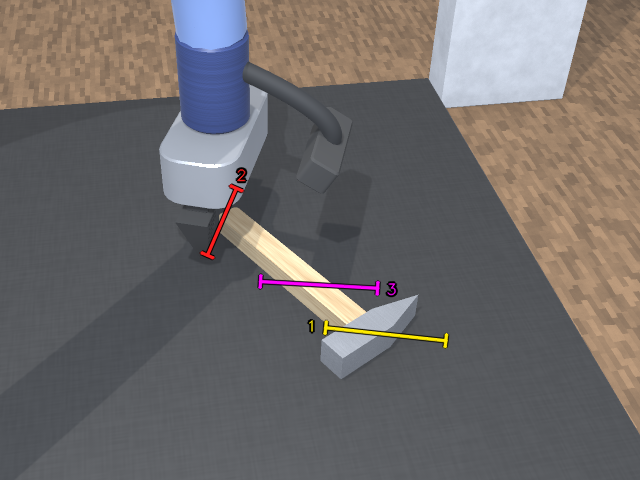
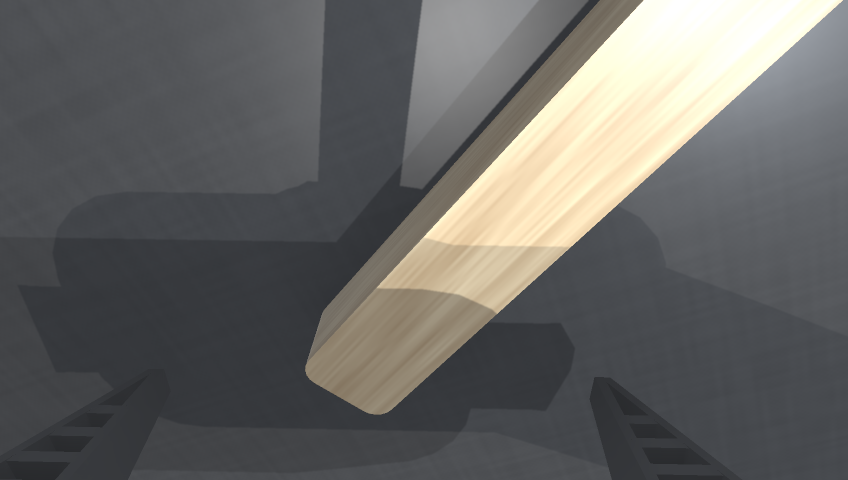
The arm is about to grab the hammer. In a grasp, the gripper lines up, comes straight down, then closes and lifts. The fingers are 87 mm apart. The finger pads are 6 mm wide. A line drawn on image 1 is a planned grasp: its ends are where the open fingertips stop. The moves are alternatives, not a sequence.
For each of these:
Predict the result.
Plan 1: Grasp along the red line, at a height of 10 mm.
It slips out as the fingers close.
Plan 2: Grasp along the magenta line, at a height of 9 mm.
It swings in the fingers, since they grip too far from its center of mass.
